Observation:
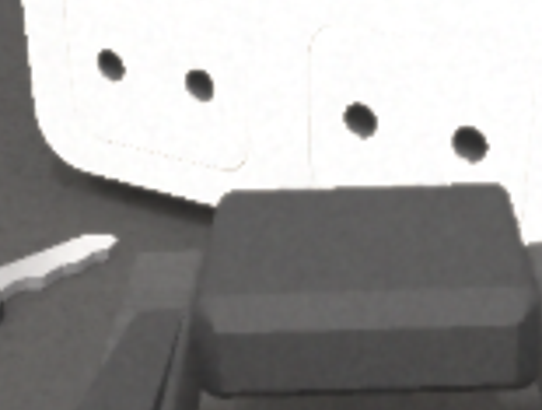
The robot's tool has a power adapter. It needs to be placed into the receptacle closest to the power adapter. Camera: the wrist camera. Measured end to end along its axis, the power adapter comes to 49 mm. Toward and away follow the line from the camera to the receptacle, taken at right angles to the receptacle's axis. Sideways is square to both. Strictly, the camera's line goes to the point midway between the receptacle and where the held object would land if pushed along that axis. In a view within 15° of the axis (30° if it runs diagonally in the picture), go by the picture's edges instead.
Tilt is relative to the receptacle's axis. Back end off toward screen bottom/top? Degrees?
Toward screen bottom, 19°
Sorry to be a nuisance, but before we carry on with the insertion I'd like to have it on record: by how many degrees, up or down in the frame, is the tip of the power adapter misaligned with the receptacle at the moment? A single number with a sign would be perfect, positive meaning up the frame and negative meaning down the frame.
+19°
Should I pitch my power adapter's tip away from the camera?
No.
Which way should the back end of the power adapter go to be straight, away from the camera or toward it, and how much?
Away from the camera, 21 degrees.
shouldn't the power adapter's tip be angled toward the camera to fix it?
yes
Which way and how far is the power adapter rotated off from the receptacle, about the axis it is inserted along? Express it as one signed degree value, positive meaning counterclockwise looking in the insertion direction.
+3°
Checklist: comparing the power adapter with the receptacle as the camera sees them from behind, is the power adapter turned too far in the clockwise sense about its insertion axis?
No
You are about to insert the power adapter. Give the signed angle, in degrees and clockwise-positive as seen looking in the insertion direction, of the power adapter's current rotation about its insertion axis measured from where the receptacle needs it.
-3°
